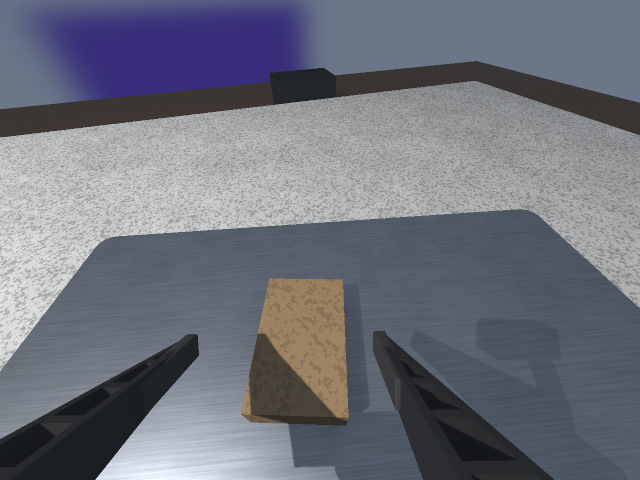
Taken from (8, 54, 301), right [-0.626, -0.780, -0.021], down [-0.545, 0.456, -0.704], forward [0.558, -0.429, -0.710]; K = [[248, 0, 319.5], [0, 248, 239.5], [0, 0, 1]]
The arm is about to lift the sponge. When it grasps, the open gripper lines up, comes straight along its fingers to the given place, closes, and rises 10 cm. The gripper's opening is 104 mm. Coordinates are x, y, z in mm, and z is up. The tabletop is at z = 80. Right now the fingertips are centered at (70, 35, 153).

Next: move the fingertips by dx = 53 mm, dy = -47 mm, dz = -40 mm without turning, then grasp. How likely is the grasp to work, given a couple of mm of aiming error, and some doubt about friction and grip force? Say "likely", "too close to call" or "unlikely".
too close to call

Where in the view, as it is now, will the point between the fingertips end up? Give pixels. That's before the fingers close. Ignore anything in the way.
(302, 282)

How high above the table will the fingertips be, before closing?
33 mm

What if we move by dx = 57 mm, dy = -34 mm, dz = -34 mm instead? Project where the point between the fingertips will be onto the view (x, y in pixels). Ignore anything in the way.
(287, 284)

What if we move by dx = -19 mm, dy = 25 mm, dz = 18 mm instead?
(258, 393)
